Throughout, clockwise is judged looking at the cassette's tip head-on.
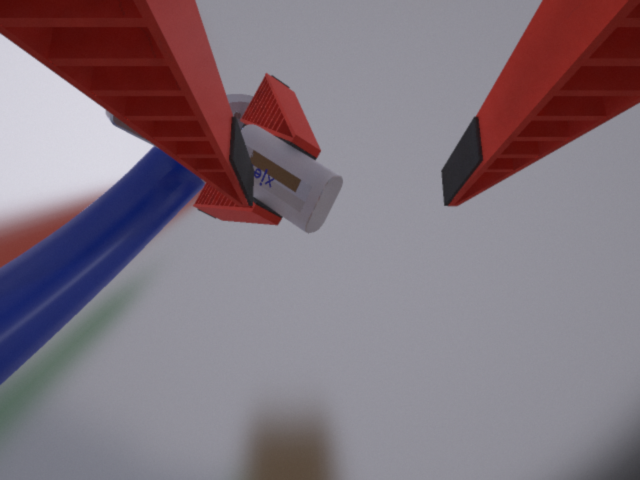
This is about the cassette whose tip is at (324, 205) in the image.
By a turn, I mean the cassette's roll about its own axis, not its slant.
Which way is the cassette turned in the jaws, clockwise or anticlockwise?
Anticlockwise
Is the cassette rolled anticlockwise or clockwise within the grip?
Anticlockwise
